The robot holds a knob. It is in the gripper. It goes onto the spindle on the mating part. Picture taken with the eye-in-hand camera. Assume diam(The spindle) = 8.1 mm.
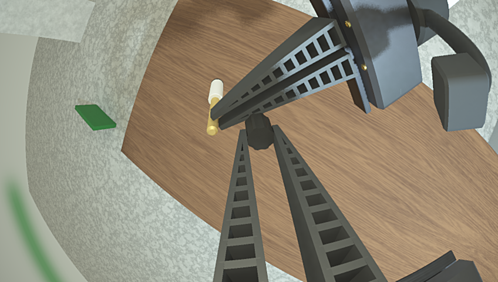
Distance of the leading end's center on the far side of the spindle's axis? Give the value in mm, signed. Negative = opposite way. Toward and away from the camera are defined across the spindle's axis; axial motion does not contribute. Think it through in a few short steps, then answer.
Leading end at (257, 123), spindle at (212, 132)
Gap along the axis ≈ 0.4 mm
Pushed straight on, it lands at (257, 123)
Its miss has a component of 5.9 px towards the camera
Scale that way ≈ 1.2 px/mm
Offset = 5.9 / 1.2 = 4.9 mm
Answer: -4.9
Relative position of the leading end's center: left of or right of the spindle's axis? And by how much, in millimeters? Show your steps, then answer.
Leading end at (257, 123), spindle at (212, 132)
Gap along the axis ≈ 0.4 mm
Pushed straight on, it lands at (257, 123)
Its miss has a component of 45.7 px right
Scale that way ≈ 1.42 px/mm
Offset = 45.7 / 1.42 = 32.2 mm
Answer: right, 32.2 mm
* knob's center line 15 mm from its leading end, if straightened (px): (260, 135)
